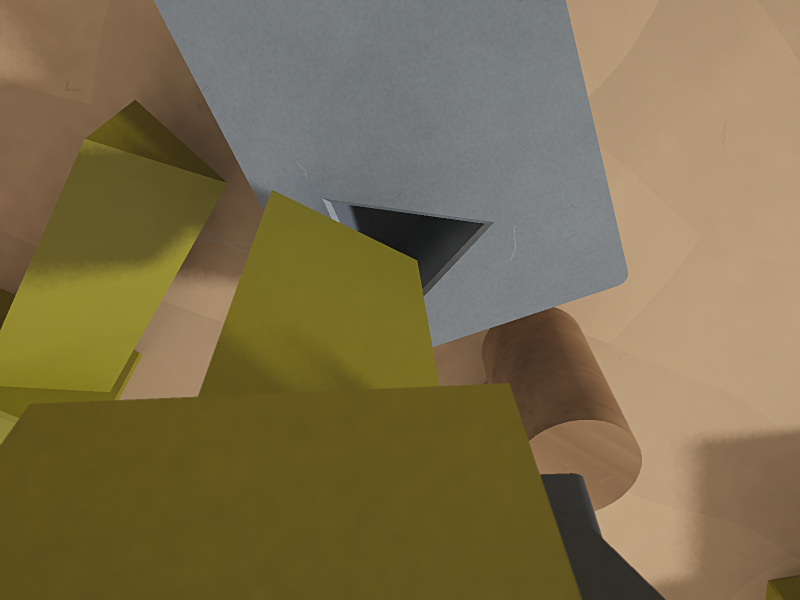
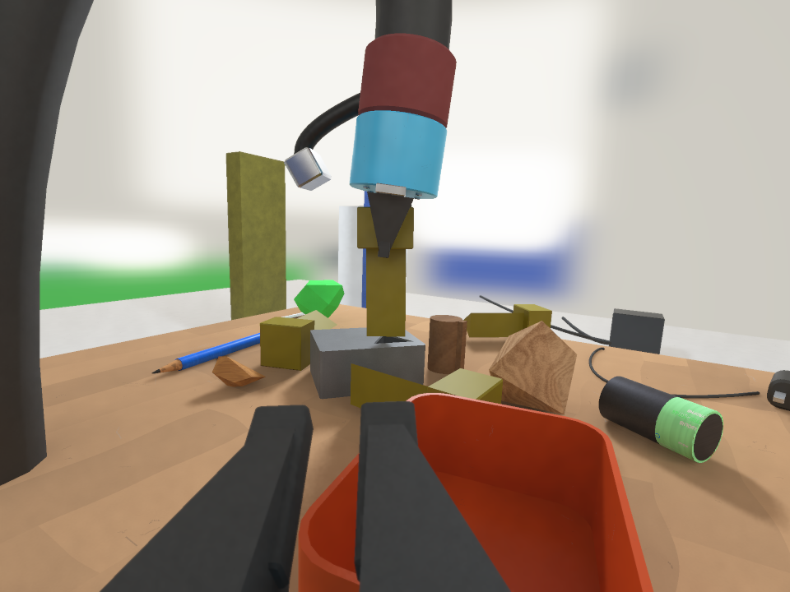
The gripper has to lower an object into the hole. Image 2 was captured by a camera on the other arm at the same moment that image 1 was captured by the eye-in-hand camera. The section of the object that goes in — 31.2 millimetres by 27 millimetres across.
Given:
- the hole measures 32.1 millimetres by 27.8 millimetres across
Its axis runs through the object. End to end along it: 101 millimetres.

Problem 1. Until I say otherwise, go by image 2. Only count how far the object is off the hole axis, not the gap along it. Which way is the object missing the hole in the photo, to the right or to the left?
It's missing it to the left.
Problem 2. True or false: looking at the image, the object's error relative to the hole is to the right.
False
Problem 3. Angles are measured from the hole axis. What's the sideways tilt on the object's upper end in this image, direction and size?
Left, 2°
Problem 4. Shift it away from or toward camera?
Away
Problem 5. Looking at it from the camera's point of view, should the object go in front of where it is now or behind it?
behind
